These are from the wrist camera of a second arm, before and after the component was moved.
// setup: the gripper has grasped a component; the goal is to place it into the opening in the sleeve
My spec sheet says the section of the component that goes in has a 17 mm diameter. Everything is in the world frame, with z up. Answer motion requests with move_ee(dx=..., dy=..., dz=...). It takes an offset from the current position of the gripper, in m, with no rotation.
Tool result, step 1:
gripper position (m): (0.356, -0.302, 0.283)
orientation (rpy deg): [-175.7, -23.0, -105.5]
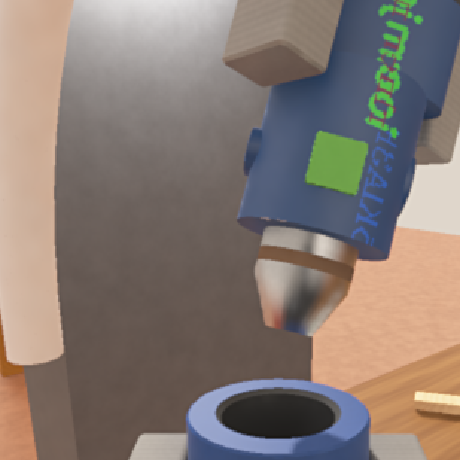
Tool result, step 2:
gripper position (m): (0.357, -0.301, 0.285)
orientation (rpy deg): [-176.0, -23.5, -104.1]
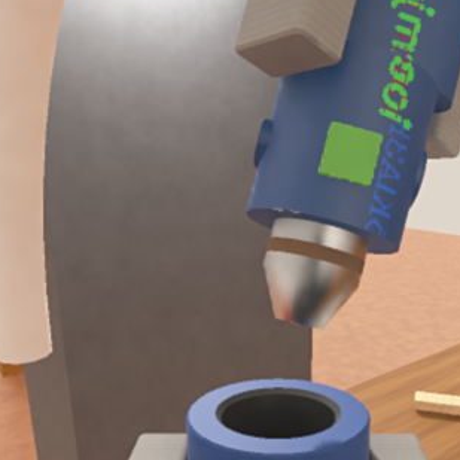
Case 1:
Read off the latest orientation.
[-176.0, -23.5, -104.1]
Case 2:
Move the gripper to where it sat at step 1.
move_ee(dx=-0.001, dy=-0.001, dz=-0.002)
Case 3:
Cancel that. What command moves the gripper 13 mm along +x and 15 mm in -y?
move_ee(dx=0.013, dy=-0.015, dz=0.000)
